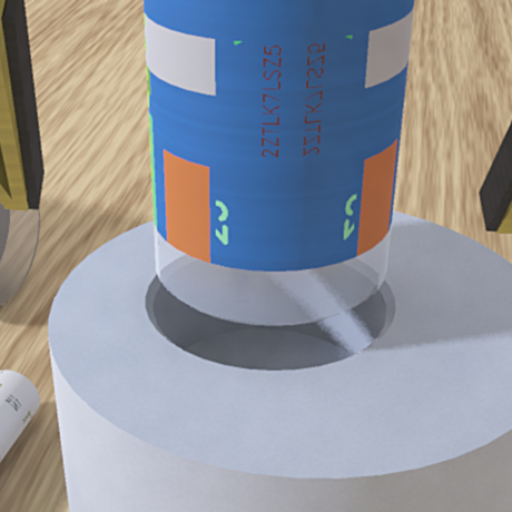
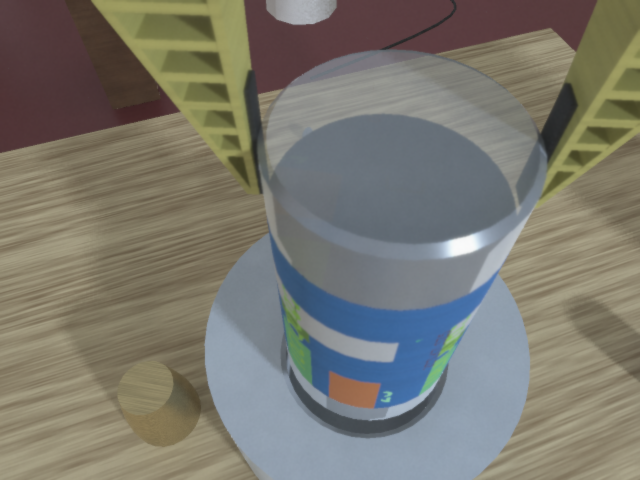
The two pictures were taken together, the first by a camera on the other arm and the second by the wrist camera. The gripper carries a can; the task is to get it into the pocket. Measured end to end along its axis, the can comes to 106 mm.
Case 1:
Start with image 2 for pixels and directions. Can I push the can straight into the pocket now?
Yes. It's lined up and straight, so slide it straight in.
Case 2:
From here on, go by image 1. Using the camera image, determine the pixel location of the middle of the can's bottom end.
(269, 267)
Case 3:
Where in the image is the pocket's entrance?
(268, 297)
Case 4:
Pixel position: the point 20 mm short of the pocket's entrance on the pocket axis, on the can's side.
(270, 230)
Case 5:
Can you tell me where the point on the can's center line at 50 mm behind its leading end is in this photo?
(274, 79)
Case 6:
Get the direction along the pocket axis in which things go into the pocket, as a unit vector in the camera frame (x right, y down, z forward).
[0.05, 0.85, 0.53]
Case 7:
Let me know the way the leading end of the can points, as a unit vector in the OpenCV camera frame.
[0.05, 0.85, 0.53]
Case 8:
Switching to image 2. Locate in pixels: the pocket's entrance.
(364, 351)
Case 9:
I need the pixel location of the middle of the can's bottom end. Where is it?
(365, 341)
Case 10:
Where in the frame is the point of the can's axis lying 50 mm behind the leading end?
(377, 273)
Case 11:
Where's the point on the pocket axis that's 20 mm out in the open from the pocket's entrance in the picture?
(367, 329)
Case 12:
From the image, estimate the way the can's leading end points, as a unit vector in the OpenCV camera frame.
[0.00, 0.56, 0.83]
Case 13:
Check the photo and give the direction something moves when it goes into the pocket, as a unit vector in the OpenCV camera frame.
[0.00, 0.56, 0.83]
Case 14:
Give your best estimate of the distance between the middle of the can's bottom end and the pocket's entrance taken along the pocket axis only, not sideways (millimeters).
9 mm
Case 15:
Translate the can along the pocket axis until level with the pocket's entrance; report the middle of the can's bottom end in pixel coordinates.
(364, 351)
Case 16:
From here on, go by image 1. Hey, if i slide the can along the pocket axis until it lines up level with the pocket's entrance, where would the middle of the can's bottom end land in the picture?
(268, 297)
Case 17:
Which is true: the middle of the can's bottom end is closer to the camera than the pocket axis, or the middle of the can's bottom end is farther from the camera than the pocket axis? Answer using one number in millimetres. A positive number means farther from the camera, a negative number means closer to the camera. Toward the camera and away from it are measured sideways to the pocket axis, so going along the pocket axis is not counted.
0
